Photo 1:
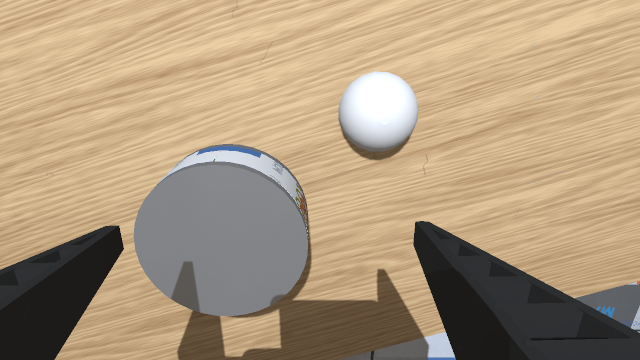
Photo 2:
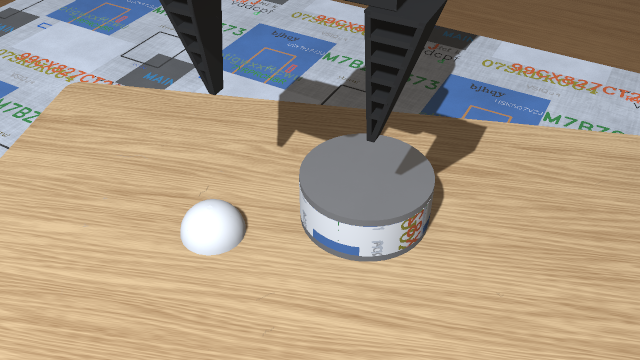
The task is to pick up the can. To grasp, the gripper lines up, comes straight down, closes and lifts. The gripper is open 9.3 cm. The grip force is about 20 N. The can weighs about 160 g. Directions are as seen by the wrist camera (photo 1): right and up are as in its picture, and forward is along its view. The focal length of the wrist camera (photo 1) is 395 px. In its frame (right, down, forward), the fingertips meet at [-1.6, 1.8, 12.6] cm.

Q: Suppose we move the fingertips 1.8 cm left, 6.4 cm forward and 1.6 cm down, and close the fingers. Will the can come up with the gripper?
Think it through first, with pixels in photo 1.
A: Open fingertips: [150, 251] and [345, 248]
Their height above the table: 4.1 cm
Way in: clear.
Between the pads: nothing. They close 0.6 cm short of it.
Answer: No
